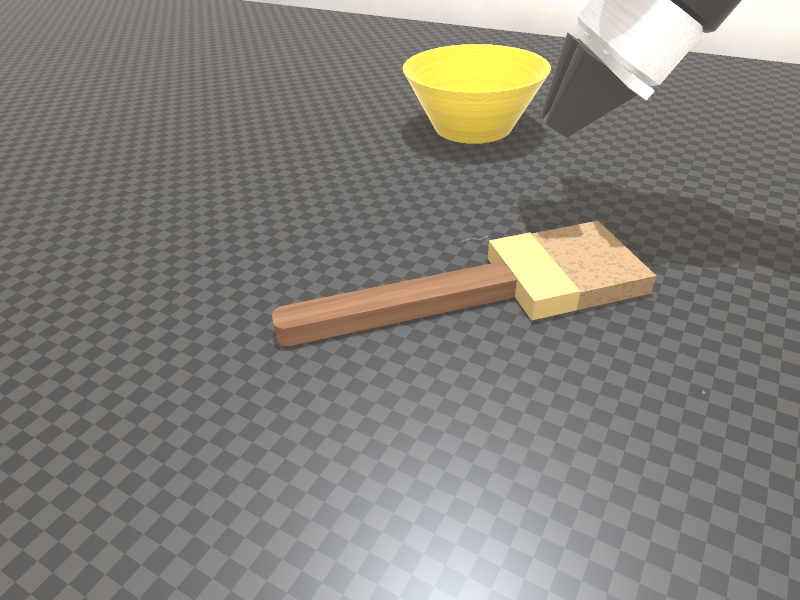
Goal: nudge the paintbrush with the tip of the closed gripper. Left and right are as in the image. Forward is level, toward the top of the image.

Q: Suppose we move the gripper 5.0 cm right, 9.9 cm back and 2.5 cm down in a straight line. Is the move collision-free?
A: Yes
